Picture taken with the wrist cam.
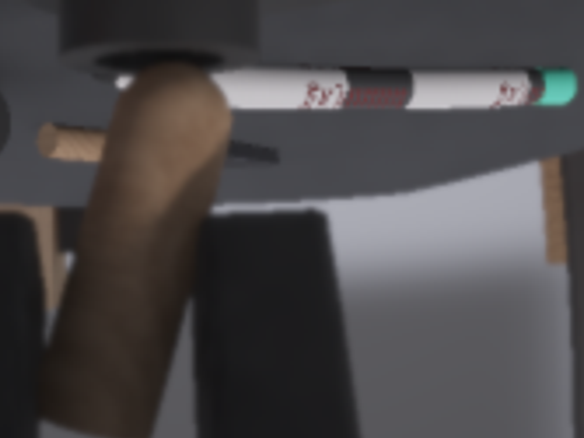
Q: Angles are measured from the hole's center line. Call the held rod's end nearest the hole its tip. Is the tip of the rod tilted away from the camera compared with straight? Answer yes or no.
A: yes
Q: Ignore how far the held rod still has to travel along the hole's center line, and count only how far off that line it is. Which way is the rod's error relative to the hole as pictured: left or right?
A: Right
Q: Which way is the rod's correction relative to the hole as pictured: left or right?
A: Left
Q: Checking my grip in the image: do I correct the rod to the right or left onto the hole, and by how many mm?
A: Left, 2.4 mm
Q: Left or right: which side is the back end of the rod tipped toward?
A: Left
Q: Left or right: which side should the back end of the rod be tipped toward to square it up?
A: Right
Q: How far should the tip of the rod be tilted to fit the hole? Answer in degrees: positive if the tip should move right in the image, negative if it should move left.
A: -14°
